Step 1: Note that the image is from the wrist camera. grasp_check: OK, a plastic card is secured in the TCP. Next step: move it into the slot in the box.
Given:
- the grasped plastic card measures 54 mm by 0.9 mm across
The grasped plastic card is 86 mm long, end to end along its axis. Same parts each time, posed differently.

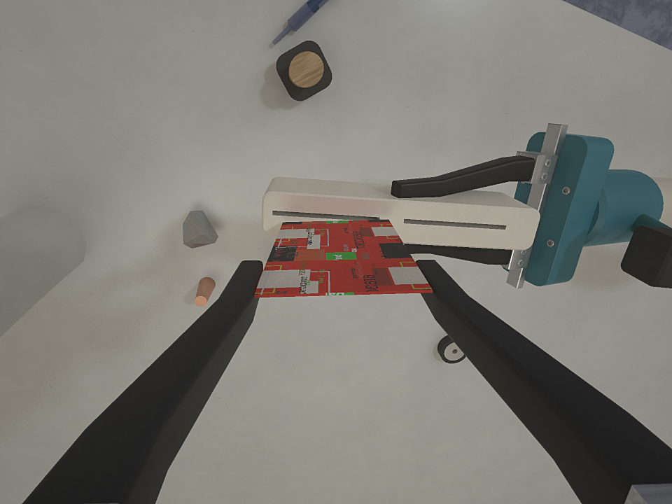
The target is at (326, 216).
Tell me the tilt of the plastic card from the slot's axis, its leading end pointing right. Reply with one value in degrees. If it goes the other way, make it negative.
1
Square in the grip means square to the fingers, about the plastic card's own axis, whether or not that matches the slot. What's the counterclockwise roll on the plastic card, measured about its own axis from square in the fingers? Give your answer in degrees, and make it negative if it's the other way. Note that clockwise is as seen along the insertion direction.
2
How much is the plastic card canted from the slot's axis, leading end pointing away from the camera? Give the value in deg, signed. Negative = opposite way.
3
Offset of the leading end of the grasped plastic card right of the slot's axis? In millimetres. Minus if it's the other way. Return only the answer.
4.3
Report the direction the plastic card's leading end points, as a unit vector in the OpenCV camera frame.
[-0.02, -0.32, 0.95]
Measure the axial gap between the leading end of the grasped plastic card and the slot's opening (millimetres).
3.2

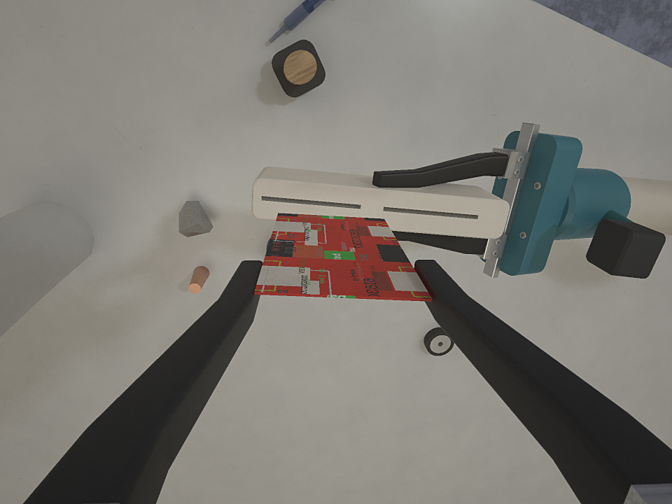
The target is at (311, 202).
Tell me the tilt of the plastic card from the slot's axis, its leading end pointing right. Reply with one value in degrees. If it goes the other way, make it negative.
0
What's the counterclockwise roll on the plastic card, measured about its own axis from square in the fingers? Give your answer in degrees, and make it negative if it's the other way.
-3
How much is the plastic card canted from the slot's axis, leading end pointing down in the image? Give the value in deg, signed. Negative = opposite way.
0
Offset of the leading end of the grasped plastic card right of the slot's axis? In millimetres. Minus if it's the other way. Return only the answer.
10.2
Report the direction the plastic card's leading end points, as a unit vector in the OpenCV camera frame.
[-0.05, -0.36, 0.93]
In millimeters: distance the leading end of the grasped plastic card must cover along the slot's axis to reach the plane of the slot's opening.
Unclear from nearly end-on: roughly 16 to 39 mm. A look from the side would help.

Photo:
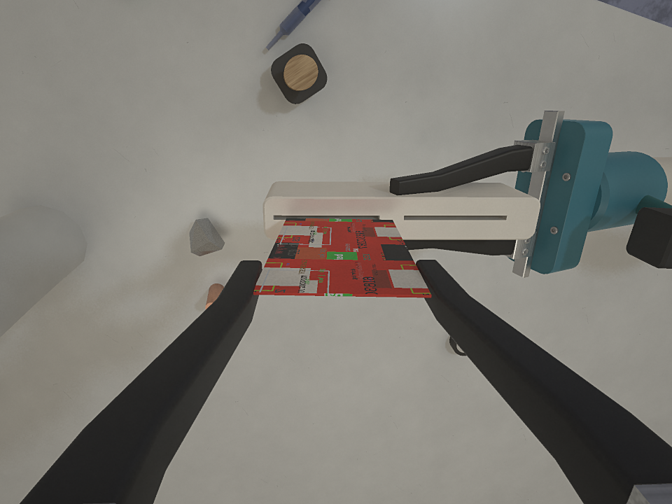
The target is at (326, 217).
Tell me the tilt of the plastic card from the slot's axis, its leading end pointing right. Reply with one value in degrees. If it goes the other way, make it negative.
3
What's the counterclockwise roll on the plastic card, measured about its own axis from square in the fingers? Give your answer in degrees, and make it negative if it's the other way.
0
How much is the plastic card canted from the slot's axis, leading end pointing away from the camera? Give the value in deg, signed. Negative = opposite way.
2
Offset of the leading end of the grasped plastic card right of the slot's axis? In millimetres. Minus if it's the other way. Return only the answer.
6.2
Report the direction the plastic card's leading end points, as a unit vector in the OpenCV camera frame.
[0.01, -0.34, 0.94]
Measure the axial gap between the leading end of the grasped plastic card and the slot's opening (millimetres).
5.4

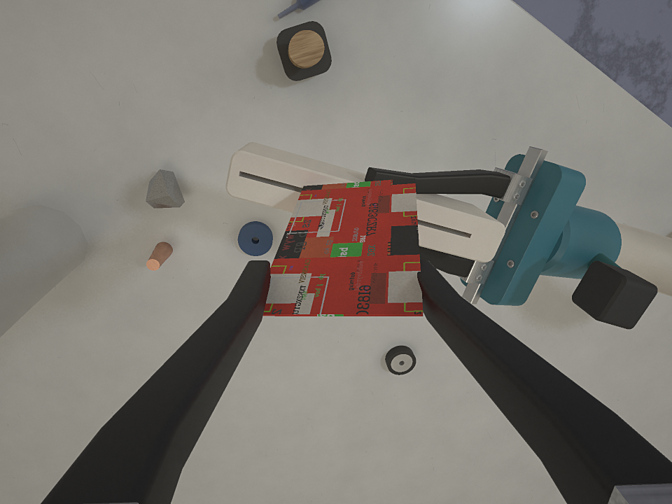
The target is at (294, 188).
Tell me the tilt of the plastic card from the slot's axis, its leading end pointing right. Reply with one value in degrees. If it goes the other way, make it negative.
11
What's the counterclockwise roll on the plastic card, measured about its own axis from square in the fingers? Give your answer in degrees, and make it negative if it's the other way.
10
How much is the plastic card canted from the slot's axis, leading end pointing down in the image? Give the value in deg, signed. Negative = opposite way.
-17
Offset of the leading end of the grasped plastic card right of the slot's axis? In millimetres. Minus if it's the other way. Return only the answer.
30.7
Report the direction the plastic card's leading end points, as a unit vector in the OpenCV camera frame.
[0.14, -0.61, 0.78]
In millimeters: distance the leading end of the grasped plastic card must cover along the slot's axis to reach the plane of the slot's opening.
Unclear from nearly end-on: roughly 1 to 22 mm. A look from the side would help.

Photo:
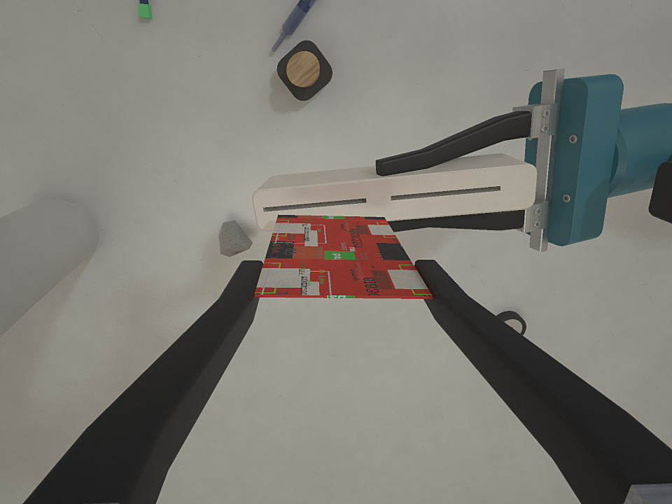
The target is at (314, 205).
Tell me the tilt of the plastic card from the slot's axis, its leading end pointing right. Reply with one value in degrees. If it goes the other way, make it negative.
-6
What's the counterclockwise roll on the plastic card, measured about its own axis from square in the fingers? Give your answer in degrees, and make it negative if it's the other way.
-1
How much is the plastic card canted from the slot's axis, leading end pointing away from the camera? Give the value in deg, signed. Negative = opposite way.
2
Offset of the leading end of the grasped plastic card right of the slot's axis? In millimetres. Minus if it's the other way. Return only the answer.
10.4
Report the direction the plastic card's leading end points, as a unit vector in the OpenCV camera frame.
[-0.05, -0.36, 0.93]
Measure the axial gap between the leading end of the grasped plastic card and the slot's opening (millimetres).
11.1

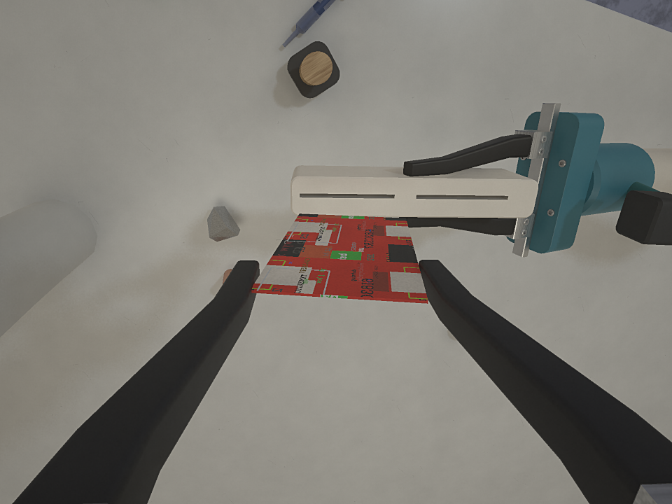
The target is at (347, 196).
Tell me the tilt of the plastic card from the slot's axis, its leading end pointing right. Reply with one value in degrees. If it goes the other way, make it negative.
8
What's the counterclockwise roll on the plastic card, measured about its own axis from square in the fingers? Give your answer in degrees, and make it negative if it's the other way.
0
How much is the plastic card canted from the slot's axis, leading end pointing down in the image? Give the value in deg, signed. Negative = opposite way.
0
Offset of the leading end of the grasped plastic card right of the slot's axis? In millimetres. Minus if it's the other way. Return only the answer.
-0.4
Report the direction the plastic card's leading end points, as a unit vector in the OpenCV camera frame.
[0.10, -0.36, 0.93]
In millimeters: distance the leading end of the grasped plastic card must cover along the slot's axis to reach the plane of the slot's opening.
Unclear from nearly end-on: roughly 27 to 51 mm. A look from the side would help.

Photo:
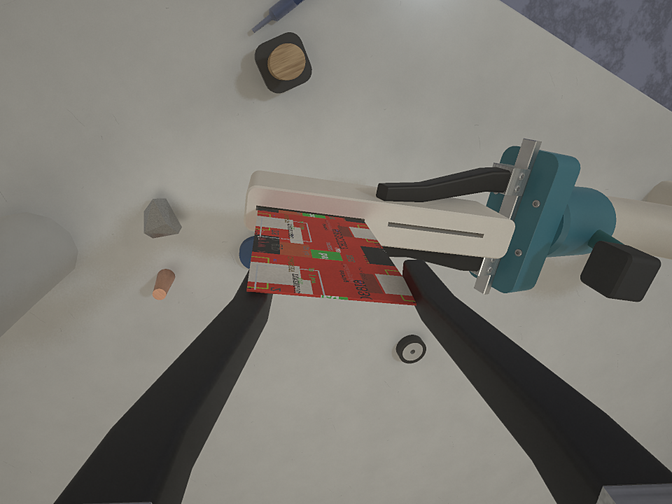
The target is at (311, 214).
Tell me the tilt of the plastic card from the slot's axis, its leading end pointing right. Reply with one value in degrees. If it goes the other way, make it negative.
0
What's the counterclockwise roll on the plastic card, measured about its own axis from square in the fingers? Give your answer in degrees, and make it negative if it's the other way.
-9
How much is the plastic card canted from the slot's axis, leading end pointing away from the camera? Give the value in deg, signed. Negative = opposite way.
0
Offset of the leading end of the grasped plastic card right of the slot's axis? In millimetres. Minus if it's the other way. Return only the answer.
0.3
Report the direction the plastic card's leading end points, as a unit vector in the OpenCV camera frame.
[-0.14, -0.37, 0.92]
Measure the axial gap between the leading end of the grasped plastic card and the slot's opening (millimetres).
0.2

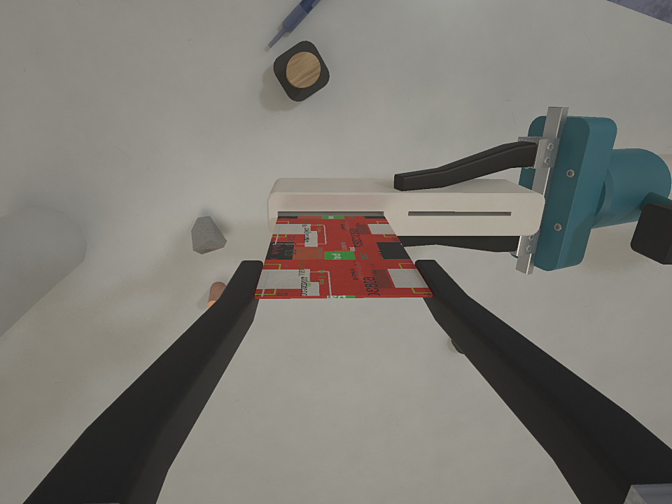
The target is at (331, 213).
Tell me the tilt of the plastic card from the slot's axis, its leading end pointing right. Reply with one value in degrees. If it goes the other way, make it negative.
0
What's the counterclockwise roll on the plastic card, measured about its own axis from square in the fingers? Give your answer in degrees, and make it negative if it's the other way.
0
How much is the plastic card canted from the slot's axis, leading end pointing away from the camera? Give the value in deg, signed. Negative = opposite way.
0
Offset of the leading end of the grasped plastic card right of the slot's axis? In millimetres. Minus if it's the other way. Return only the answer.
0.0
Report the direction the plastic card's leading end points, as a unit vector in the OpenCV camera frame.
[-0.05, -0.36, 0.93]
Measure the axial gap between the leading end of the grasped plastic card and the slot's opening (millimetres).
5.5
